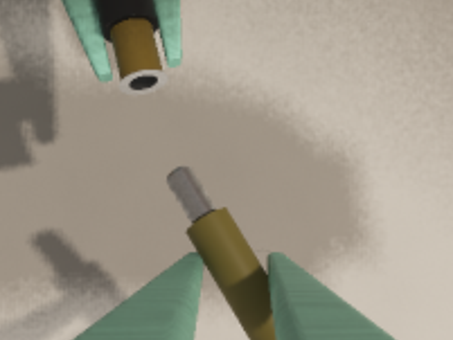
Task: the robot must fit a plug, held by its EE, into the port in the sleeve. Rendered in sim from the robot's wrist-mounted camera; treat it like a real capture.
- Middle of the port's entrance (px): (143, 82)
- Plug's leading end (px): (176, 170)
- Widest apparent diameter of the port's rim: 29 px
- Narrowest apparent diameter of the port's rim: 14 px
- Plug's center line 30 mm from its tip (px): (259, 309)
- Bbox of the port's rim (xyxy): [128, 74, 157, 89]
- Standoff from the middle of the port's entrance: 0.0196 m
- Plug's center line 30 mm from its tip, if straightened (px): (213, 324)
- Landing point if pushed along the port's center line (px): (154, 80)
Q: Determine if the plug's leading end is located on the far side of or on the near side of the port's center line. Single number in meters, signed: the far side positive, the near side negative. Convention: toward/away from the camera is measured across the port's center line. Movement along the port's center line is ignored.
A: 0.0003
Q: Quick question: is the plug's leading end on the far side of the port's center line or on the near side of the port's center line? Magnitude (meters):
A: Far side, 0.0003 m
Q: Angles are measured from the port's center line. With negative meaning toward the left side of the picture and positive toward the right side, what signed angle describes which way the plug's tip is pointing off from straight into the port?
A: -16.9°
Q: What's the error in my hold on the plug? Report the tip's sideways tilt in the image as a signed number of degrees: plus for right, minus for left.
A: -16.9°
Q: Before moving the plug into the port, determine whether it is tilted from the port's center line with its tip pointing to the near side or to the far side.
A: Near side
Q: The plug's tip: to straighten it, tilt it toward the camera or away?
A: Away, by 7.9°.
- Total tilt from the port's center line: 18.7°
